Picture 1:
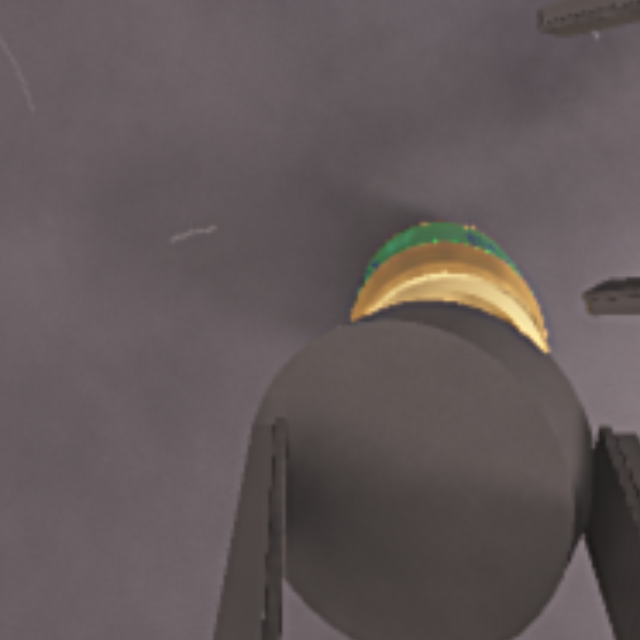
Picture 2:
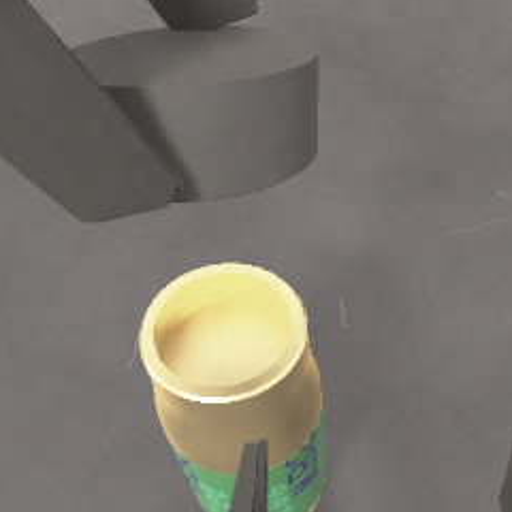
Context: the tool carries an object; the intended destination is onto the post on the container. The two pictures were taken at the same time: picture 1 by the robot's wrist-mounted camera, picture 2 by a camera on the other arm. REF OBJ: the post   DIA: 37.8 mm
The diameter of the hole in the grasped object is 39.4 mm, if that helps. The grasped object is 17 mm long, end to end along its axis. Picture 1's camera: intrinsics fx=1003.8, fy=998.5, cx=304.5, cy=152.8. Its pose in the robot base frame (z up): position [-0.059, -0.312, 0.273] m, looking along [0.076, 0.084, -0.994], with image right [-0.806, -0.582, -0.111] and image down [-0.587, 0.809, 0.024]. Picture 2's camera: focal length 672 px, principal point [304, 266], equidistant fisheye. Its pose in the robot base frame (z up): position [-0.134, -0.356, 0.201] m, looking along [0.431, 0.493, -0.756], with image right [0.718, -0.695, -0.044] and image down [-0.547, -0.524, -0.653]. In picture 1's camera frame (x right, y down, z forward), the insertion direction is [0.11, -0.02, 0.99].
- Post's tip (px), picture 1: [450, 372]
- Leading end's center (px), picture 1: [439, 450]
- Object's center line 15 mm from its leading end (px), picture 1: [405, 484]
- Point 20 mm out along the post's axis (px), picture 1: [454, 400]
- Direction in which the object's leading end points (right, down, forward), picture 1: [0.42, -0.02, 0.91]
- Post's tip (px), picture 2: [221, 326]
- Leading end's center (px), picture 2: [190, 148]
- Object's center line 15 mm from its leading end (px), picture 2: [185, 63]
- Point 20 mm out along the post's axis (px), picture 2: [207, 266]
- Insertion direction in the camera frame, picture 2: [0.04, 0.65, 0.76]
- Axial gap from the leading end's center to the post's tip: 47.4 mm
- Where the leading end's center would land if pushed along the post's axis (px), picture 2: [225, 315]
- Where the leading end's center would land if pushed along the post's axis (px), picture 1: [434, 371]

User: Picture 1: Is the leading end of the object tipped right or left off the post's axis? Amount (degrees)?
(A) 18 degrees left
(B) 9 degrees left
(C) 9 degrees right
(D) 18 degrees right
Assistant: D

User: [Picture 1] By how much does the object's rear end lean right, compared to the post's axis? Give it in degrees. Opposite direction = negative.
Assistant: -18

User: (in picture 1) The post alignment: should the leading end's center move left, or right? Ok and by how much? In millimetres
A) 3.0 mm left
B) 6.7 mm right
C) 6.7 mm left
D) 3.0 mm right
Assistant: D

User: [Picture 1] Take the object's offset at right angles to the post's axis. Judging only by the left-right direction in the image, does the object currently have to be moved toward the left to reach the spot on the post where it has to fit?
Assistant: No

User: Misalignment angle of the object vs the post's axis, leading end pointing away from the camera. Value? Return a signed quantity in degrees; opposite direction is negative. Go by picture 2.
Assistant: -17
